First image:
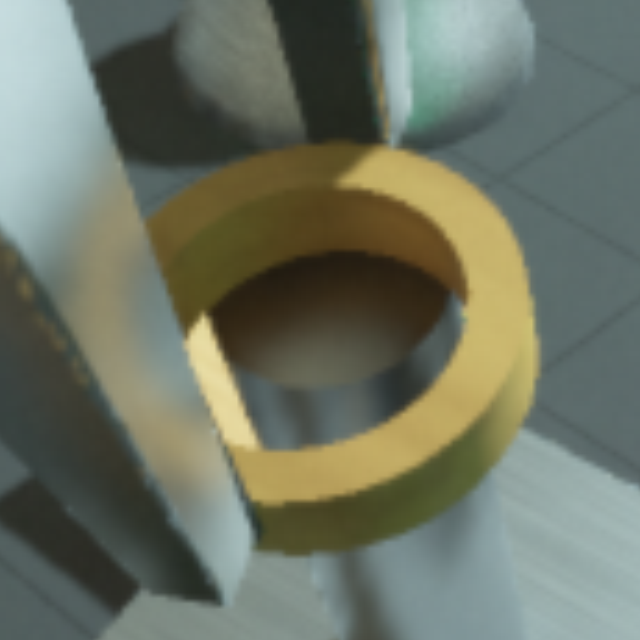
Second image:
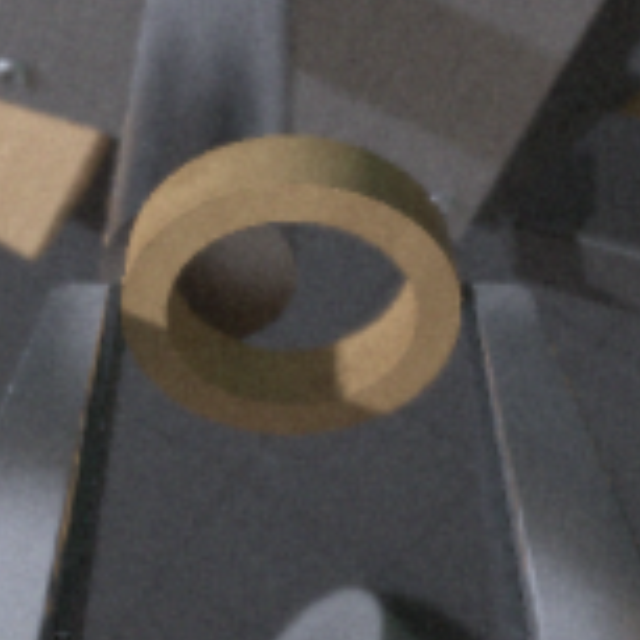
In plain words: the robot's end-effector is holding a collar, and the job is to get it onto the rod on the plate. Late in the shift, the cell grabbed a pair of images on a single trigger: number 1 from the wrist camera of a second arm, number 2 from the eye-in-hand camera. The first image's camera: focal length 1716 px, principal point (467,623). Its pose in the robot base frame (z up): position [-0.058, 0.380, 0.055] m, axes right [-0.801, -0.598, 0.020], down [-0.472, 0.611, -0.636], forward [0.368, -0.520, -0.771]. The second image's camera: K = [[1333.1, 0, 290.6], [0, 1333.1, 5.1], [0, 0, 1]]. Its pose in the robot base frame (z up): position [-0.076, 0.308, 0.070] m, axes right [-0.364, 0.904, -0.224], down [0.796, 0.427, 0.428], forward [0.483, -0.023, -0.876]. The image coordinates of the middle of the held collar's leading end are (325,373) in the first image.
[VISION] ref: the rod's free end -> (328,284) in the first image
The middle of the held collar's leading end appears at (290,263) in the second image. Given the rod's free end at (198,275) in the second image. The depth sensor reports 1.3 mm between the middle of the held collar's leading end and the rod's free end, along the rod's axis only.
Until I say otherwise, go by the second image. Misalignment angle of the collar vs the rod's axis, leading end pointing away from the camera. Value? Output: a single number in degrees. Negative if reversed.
0

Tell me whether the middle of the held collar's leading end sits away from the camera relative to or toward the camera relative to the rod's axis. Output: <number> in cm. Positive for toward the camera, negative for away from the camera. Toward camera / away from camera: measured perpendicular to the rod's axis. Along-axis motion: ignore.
0.3

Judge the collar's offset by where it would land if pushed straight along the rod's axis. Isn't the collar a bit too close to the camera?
Yes

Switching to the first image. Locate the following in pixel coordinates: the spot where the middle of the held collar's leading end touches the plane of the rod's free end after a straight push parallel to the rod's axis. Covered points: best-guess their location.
(329,385)

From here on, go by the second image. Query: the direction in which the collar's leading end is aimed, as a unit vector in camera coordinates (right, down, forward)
[0.00, -0.52, 0.85]

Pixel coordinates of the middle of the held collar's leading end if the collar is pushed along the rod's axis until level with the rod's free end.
(290,253)

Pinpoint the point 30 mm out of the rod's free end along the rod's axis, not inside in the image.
(174,562)

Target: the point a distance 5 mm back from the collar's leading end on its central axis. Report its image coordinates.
(291,303)

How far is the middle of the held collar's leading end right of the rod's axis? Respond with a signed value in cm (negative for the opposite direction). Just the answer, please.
0.8

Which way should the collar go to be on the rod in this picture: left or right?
left

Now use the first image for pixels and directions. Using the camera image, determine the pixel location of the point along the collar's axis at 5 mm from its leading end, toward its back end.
(310,328)
